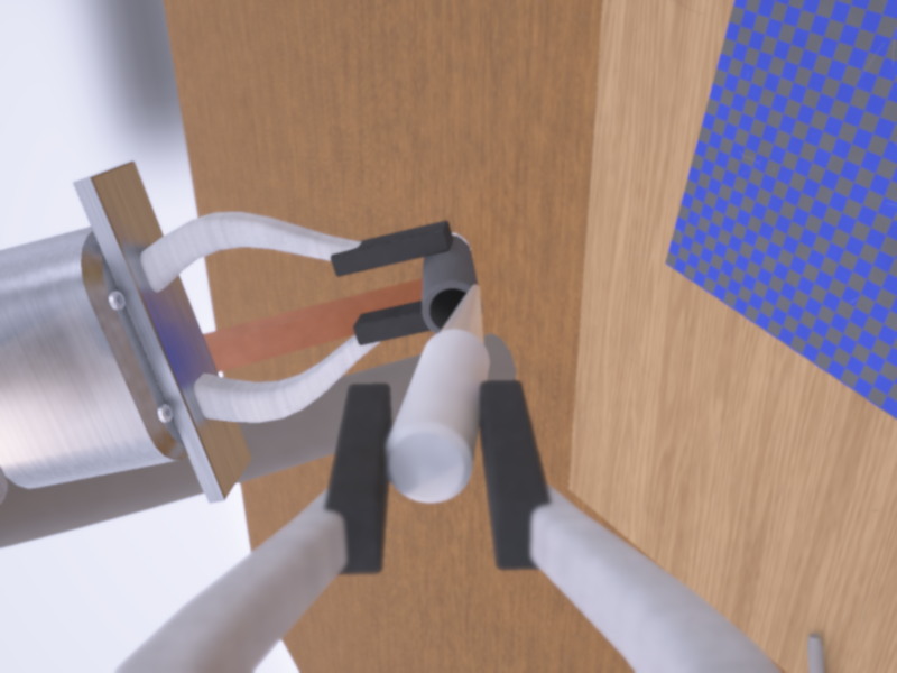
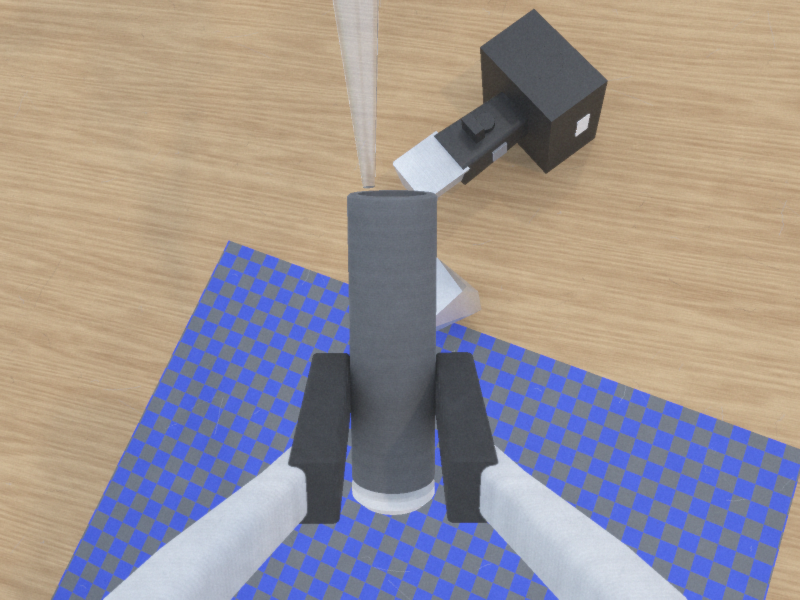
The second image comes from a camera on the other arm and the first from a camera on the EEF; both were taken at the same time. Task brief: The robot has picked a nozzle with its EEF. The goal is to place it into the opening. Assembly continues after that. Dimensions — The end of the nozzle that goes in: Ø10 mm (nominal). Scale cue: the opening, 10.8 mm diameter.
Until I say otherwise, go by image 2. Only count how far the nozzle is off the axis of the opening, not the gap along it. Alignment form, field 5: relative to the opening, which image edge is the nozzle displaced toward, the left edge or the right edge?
Left edge
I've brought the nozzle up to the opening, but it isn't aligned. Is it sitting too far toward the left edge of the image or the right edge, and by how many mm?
The left edge, 3.7 mm
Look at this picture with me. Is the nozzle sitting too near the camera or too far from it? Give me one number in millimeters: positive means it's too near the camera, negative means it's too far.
-6.5 mm
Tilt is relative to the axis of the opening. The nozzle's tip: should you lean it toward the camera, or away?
toward
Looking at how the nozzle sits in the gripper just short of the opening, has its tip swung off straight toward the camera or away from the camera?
Its tip has swung 7° away from the camera.
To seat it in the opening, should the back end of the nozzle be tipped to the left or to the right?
right
